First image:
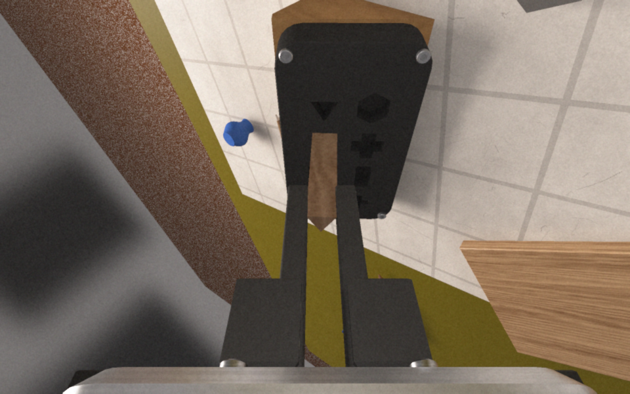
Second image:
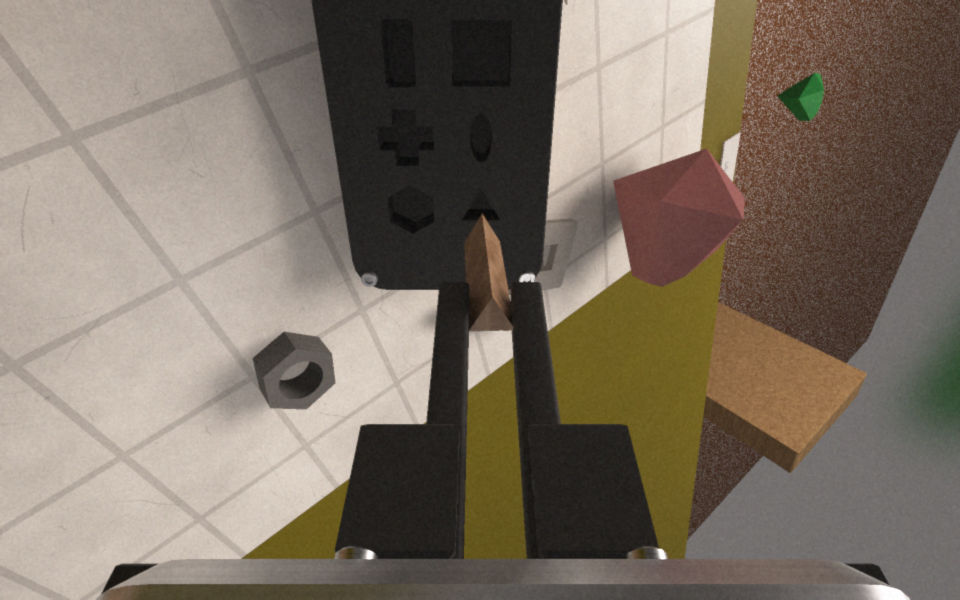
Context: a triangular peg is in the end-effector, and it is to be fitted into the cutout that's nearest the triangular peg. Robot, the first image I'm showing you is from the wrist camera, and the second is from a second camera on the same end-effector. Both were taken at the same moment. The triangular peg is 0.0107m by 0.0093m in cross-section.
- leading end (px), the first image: (324, 138)
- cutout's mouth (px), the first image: (324, 108)
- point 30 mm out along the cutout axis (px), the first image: (325, 151)
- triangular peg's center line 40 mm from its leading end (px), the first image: (321, 210)
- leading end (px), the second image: (482, 232)
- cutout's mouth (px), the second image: (481, 209)
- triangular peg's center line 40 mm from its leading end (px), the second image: (490, 307)
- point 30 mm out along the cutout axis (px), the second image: (481, 251)
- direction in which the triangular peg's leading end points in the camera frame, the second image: [-0.05, -0.55, 0.84]
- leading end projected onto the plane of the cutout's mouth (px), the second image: (481, 206)
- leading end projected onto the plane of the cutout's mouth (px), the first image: (324, 111)
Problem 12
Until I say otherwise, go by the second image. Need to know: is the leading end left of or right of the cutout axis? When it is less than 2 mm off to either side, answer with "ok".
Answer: ok
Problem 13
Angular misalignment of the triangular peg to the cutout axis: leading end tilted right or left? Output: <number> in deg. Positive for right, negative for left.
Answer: -2
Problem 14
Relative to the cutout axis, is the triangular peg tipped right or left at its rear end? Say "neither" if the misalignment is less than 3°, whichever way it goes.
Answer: neither
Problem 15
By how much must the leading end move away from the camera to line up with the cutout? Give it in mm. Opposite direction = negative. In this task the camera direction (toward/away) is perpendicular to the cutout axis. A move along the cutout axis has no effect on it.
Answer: 1.3
